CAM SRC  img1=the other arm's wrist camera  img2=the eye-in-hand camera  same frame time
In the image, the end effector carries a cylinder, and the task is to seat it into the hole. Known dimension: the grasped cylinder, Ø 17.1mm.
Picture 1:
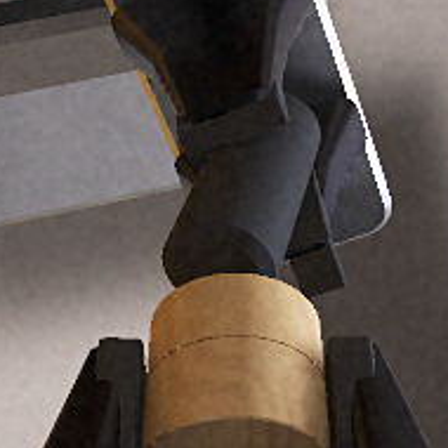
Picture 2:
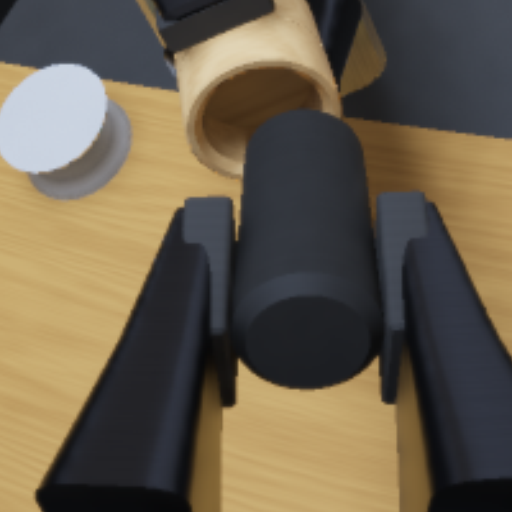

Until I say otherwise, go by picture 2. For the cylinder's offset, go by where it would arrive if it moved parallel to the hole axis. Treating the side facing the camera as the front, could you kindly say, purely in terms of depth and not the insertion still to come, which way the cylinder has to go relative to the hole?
Toward the front
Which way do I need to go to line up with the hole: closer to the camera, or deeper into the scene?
Closer to the camera.
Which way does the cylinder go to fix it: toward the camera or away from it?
Toward the camera, 2 mm.
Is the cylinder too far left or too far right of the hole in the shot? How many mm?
Right, 4 mm
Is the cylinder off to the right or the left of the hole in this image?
The right
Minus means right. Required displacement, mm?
4 mm
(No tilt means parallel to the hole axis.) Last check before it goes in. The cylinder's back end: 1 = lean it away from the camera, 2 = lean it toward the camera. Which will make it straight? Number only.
1
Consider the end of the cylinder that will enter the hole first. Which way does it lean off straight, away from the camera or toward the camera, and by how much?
Away from the camera, 13°
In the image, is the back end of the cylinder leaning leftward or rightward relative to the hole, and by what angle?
Leftward, 7°
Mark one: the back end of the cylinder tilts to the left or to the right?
left
